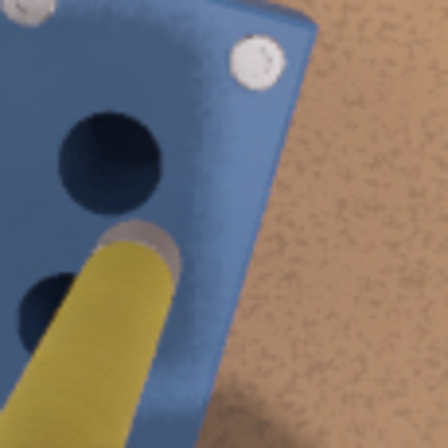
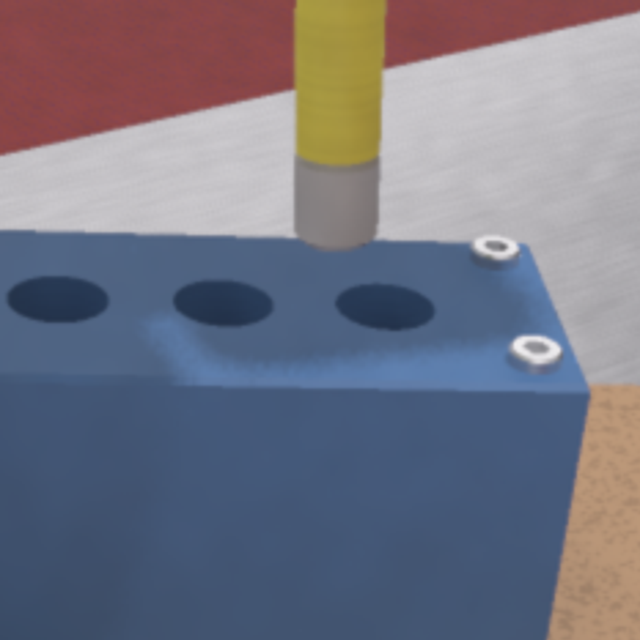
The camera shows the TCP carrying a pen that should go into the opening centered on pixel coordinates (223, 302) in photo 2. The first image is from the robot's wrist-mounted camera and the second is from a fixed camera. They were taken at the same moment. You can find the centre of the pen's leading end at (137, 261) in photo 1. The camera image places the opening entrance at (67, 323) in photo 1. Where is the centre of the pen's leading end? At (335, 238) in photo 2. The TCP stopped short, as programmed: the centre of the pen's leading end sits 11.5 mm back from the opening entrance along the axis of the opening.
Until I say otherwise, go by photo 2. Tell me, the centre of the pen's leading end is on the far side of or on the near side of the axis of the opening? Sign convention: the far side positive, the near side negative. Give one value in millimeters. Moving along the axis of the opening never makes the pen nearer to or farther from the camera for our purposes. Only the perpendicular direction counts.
-4.5

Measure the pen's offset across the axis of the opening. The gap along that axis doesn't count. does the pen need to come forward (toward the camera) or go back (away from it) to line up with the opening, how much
back, 4.5 mm

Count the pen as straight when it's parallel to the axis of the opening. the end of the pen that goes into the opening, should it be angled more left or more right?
left

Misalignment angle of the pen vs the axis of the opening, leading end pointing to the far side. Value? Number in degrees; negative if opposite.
-1.4

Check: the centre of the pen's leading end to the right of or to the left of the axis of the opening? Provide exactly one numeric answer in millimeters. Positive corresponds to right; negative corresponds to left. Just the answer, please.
12.1

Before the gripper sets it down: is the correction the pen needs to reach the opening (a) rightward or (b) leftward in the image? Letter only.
b
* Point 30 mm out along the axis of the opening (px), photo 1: (35, 394)
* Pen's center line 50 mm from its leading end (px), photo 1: (67, 420)
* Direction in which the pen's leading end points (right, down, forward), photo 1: [0.08, -0.28, 0.96]
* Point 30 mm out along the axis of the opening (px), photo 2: (238, 55)
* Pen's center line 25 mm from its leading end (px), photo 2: (340, 18)
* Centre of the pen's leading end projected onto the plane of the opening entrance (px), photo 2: (327, 329)
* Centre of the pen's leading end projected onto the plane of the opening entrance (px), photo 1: (143, 242)
